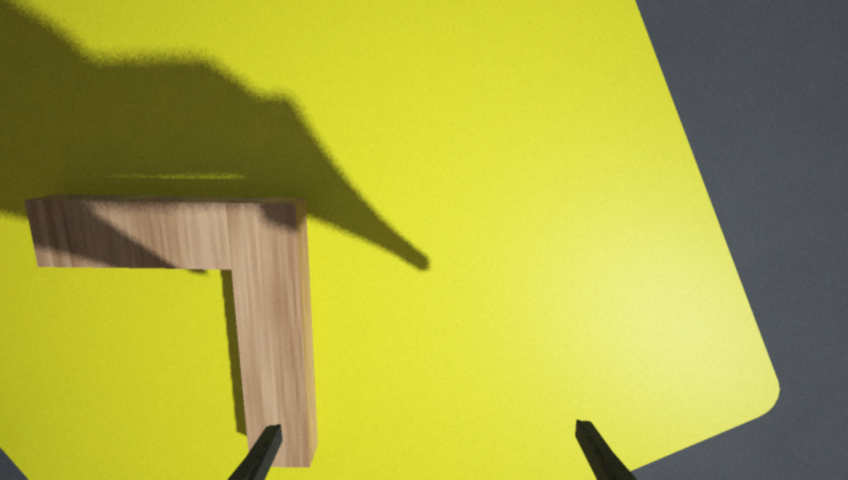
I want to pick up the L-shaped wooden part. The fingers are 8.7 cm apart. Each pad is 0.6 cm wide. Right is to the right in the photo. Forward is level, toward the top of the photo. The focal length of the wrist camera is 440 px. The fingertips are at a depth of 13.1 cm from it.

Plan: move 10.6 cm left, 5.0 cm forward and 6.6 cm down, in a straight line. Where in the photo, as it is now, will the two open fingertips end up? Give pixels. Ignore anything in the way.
(66, 224) and (275, 220)

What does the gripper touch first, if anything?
The L-shaped wooden part

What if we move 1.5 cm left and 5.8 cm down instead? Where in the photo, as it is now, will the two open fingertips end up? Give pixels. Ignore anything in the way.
(289, 342) and (494, 339)

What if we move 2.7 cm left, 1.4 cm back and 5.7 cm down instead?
(263, 372) and (466, 369)

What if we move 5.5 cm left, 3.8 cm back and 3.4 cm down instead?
(177, 457) and (398, 453)

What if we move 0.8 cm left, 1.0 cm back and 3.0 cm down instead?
(287, 400) and (523, 397)

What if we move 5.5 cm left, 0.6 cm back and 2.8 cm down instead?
(156, 396) and (396, 393)

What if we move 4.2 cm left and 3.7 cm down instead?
(201, 367) and (431, 363)

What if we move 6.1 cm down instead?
(326, 338) and (527, 335)
